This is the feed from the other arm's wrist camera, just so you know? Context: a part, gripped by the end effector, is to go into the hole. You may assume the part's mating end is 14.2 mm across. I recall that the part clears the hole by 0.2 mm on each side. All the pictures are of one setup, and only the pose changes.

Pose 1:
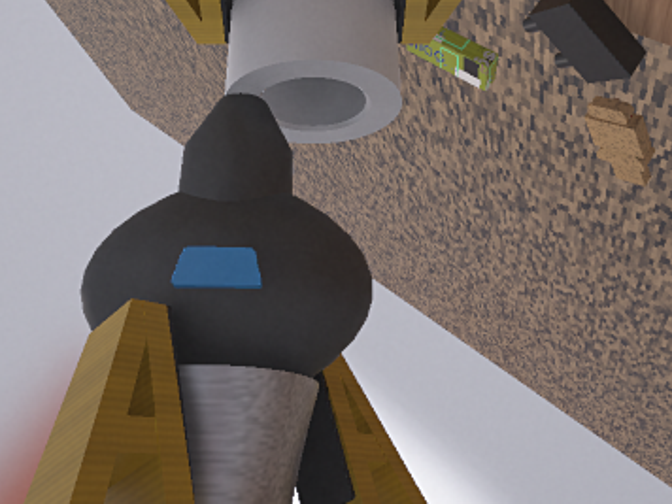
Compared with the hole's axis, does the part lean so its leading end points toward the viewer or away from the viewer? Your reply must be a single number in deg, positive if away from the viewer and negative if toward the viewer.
2
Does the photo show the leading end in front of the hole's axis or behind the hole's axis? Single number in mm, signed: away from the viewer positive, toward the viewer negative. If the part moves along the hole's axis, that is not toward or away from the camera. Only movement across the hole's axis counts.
0.0
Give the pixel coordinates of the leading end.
(242,106)

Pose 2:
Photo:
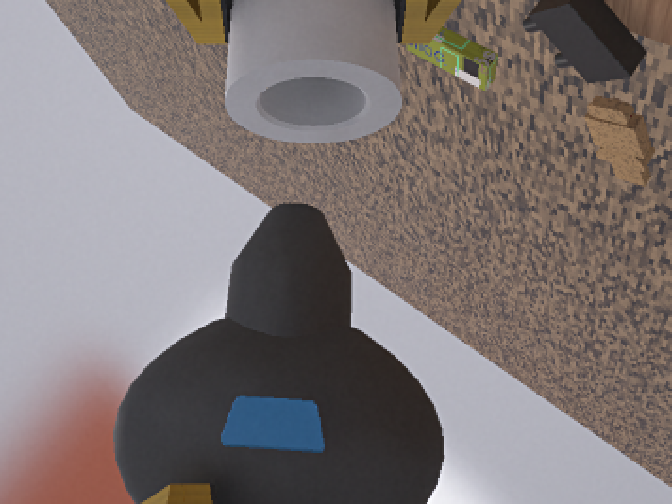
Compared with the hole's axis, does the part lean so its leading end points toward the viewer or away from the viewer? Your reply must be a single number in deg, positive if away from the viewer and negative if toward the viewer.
6
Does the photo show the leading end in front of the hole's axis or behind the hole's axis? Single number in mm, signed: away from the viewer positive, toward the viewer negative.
-0.3
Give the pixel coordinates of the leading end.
(296,215)

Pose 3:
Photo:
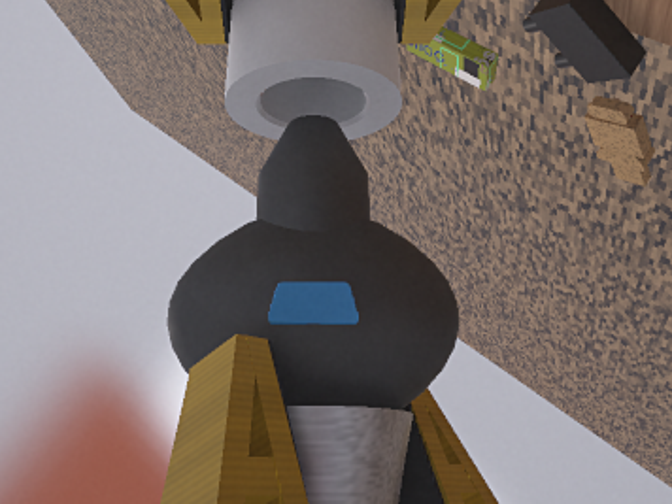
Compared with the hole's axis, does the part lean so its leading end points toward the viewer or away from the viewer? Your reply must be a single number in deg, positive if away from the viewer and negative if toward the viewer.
0
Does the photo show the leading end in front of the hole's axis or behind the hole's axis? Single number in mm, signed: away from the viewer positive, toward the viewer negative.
0.0
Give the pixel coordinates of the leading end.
(313,126)
